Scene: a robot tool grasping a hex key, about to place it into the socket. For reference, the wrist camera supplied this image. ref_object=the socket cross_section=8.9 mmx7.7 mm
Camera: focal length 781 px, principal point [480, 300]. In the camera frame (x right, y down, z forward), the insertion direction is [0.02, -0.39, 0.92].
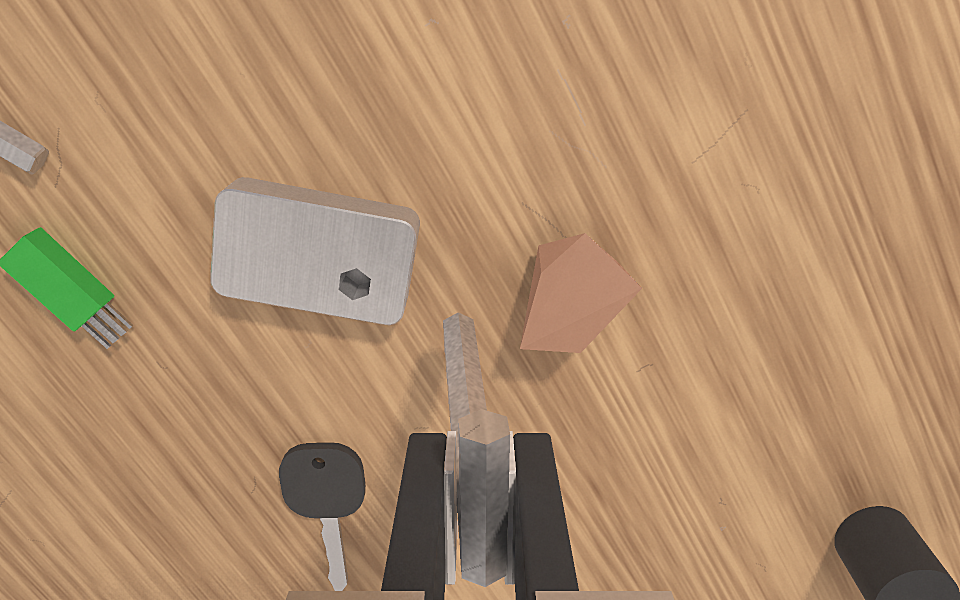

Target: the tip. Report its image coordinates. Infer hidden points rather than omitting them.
[458, 326]
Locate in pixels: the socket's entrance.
[354, 284]
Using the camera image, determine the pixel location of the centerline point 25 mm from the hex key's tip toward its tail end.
[464, 384]
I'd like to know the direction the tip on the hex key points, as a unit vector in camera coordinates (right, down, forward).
[-0.08, -0.48, 0.87]
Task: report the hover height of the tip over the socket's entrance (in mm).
8.4
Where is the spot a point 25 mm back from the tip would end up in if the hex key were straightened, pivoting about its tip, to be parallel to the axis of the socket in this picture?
[453, 374]
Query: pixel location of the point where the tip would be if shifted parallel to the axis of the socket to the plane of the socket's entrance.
[459, 312]
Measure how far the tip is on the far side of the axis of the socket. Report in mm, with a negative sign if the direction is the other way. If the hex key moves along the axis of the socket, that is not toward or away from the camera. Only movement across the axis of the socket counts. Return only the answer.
0.2
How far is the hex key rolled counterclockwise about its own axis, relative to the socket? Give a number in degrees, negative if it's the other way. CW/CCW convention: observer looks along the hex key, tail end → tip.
11
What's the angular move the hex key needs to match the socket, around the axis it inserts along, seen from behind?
11 degrees clockwise
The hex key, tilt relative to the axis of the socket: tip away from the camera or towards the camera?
Towards
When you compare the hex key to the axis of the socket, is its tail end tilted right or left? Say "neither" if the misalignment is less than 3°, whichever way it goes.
Right
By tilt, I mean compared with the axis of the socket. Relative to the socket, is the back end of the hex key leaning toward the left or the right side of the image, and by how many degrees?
Toward the right side, 7 degrees
